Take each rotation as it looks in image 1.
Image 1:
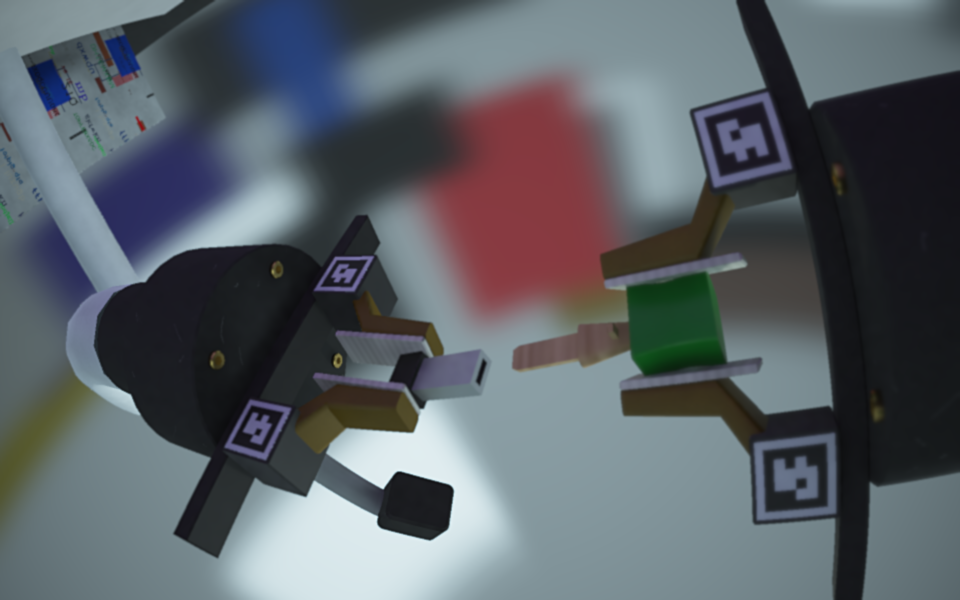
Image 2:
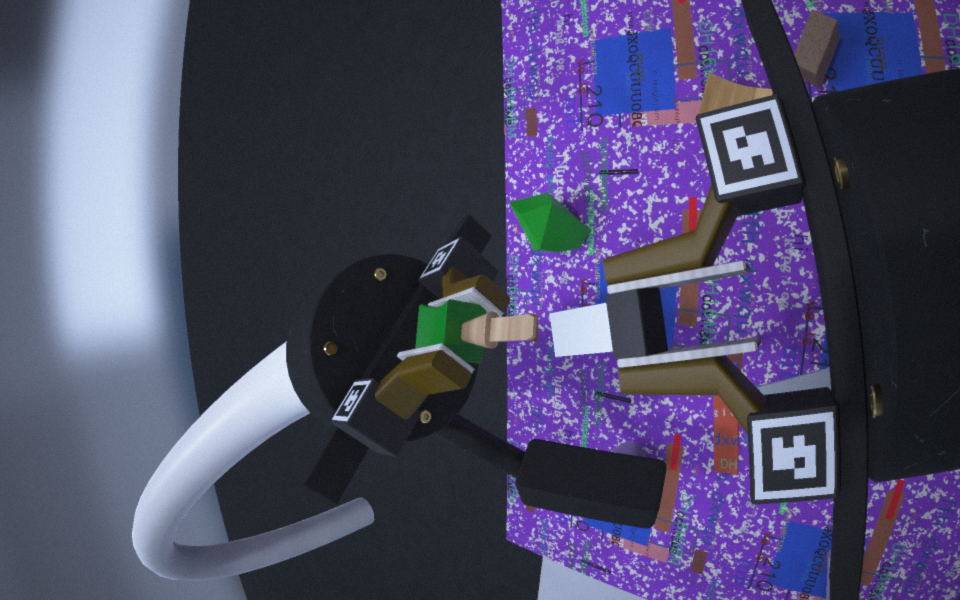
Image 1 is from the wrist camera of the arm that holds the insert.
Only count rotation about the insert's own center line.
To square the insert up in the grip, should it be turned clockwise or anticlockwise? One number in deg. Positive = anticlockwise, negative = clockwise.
29.4
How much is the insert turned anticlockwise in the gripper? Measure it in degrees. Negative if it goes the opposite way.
-29.4
